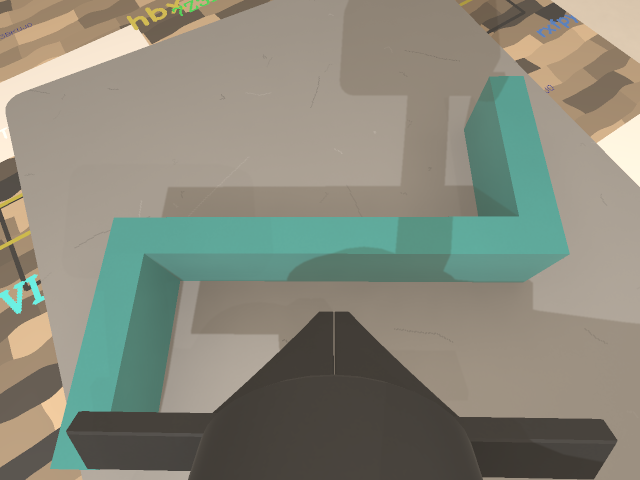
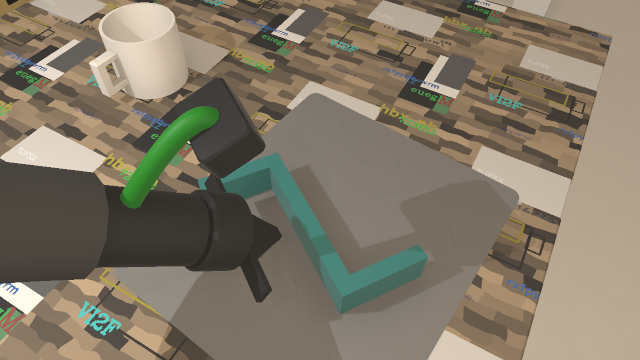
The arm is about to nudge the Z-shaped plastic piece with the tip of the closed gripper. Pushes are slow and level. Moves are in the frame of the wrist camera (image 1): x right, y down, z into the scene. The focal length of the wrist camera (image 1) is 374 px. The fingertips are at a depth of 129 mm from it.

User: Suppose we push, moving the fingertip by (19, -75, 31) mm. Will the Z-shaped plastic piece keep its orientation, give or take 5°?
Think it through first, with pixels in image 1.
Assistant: The push goes from (333, 316) to (375, 125).
In image 1, it goes mostly up.
The center of mass is at (332, 252). Projected to the push's height, it's at (332, 243).
The push's line passes right of the center of mass.
Pushing up, right of the center of mass, turns it counterclockwise.
Answer: No.

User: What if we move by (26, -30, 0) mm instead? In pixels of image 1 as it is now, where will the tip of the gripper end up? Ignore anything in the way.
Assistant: (408, 230)
